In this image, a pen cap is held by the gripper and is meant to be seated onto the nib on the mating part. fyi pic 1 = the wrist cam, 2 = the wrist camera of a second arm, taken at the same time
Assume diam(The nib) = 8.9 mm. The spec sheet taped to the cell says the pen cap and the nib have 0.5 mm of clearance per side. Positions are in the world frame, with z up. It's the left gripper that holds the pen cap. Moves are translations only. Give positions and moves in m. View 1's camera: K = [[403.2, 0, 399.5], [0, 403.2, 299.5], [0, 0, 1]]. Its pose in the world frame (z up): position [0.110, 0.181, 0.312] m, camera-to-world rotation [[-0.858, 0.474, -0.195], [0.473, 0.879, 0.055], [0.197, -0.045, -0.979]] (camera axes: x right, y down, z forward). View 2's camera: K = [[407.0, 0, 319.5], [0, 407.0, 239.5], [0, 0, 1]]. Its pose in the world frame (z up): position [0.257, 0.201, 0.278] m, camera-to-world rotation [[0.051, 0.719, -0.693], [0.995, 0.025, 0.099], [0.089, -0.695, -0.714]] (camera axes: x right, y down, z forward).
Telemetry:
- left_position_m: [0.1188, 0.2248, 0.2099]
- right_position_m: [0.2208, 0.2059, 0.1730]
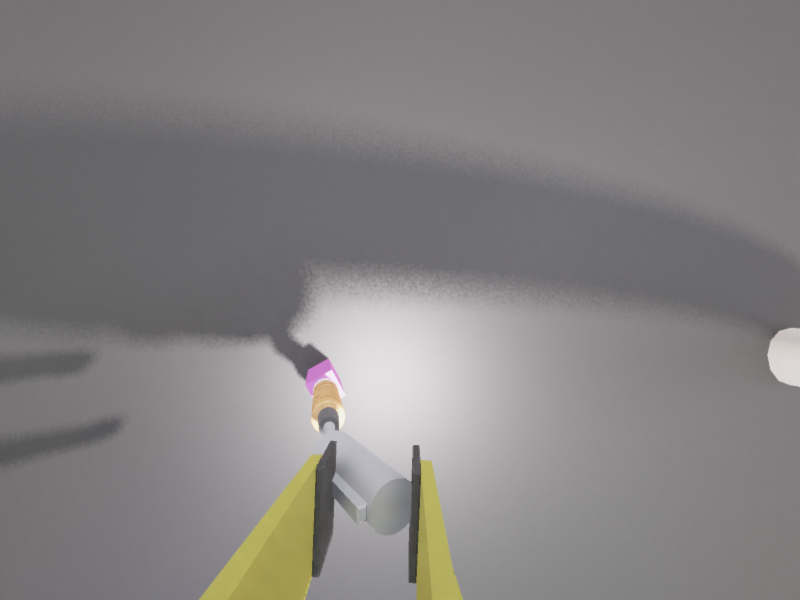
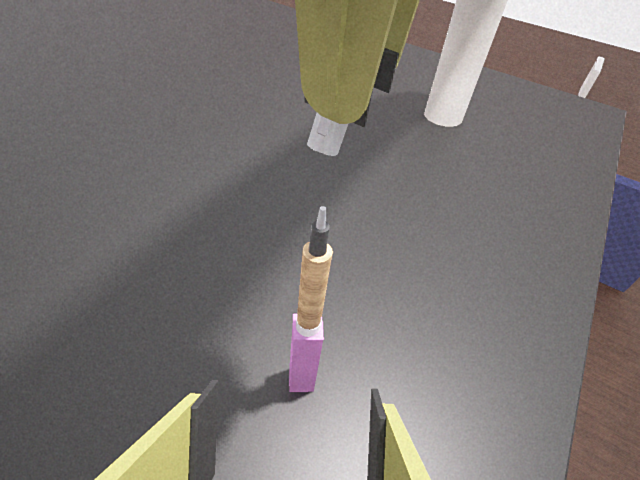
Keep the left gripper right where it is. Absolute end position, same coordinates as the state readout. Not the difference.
[0.1188, 0.2248, 0.2099]

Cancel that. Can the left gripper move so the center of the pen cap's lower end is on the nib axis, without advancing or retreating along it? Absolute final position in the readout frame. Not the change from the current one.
[0.1206, 0.2276, 0.2099]
